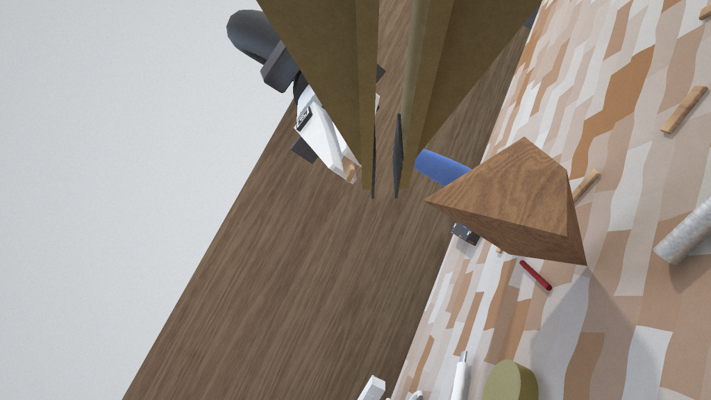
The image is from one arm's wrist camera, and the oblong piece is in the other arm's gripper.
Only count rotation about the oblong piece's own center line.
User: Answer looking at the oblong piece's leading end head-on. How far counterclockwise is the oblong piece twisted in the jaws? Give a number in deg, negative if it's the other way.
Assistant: 14
